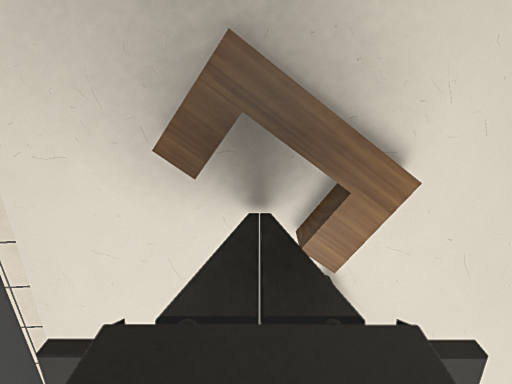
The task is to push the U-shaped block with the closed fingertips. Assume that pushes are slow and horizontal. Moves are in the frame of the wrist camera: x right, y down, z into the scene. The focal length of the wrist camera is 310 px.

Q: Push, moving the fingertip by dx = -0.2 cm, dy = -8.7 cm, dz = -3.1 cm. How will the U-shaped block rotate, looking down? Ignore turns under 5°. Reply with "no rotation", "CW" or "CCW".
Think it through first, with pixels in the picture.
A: The push goes from [259, 218] to [255, 30].
In the picture, it goes mostly up.
The center of mass is at [295, 151].
The push's line passes left of the center of mass.
Pushing up, left of the center of mass, turns it clockwise.
Answer: CW
